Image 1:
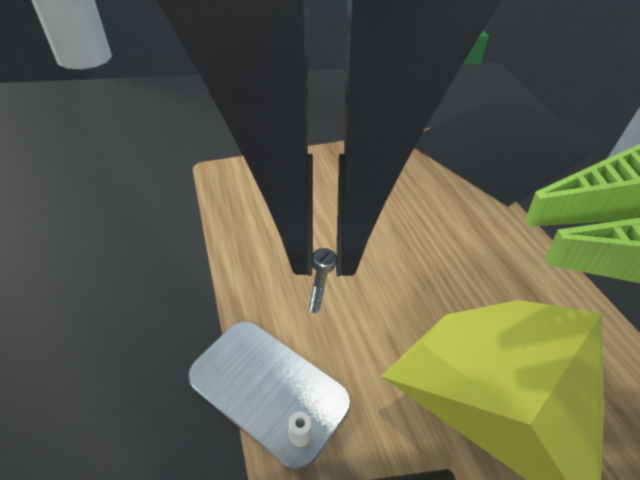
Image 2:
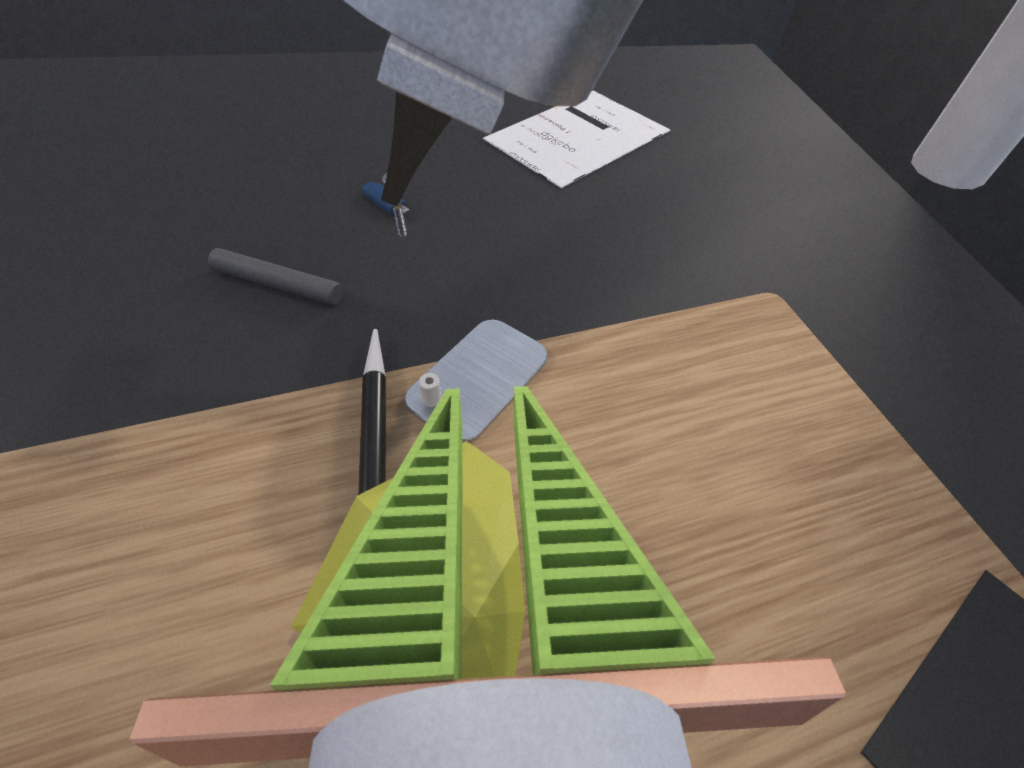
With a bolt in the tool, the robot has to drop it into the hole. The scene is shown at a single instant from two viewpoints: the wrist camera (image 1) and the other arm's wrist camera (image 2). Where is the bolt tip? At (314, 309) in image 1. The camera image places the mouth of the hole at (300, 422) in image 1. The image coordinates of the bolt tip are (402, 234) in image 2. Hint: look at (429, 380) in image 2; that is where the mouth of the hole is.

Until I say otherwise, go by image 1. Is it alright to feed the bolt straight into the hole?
Not yet. Tilt the bolt's tail end 5° left, pivoting on its bottom. Shift the bolt 3.7 mm left and 2.1 mm farther from the camera. Then push it straight in.

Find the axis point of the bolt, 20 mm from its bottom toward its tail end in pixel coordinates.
(323, 263)

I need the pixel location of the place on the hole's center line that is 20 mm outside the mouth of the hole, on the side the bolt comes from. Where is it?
(300, 402)

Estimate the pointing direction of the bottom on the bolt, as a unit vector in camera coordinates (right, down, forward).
[-0.12, 0.66, 0.74]

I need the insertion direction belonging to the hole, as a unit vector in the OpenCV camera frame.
[-0.03, 0.69, 0.72]

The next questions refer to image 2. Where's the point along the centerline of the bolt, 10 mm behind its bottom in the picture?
(398, 210)

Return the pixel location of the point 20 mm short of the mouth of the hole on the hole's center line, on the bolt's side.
(425, 353)

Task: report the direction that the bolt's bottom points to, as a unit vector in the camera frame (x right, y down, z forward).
[-0.01, 0.53, 0.85]

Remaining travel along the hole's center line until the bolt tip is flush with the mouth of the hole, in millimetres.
86.3 mm

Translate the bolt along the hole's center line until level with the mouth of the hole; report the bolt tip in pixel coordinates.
(424, 386)

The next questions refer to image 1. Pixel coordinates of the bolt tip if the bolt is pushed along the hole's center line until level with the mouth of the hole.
(309, 427)

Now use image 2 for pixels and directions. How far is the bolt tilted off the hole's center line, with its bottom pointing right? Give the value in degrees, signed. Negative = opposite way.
3
